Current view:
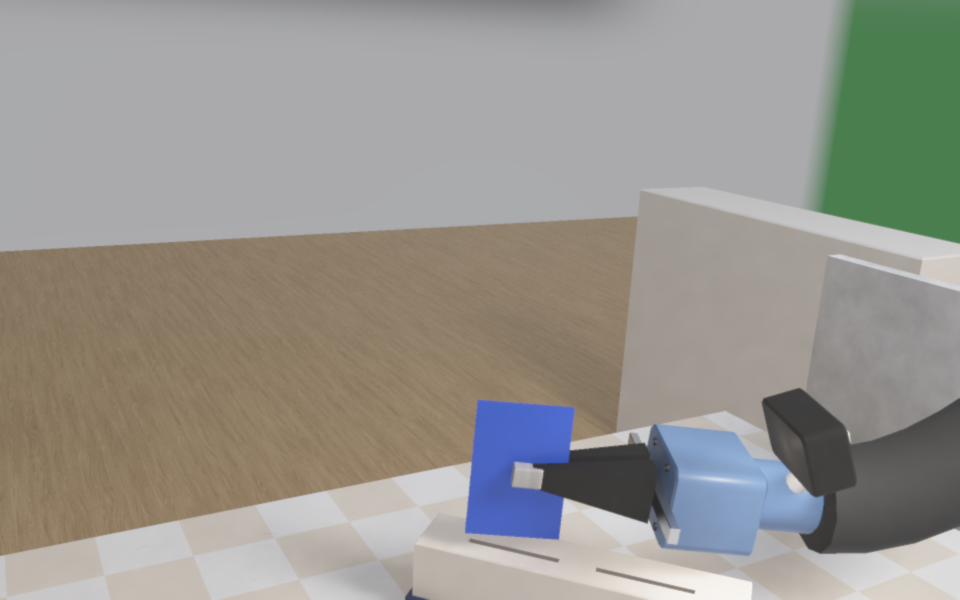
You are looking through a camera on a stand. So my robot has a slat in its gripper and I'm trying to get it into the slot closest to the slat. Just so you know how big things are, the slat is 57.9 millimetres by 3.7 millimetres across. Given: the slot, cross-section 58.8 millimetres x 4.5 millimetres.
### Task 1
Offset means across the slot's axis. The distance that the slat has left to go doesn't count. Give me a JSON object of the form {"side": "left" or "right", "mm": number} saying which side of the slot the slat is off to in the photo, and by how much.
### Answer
{"side": "left", "mm": 1.2}

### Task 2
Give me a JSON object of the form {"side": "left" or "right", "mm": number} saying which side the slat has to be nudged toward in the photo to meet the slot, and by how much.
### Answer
{"side": "right", "mm": 1.2}

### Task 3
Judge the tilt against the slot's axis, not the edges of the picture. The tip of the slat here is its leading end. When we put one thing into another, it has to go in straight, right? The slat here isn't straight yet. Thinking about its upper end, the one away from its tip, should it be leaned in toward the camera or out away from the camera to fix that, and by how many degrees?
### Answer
In toward the camera, 4 degrees.

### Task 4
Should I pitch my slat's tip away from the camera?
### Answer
Yes.

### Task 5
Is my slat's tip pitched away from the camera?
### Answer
No.

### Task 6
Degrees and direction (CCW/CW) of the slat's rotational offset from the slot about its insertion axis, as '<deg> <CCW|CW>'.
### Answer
21 CCW

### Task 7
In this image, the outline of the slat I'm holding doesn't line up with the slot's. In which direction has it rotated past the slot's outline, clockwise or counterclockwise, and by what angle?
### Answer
Counterclockwise, 21°.

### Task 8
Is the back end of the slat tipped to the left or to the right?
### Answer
right

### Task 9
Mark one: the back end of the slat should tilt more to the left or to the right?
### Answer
left
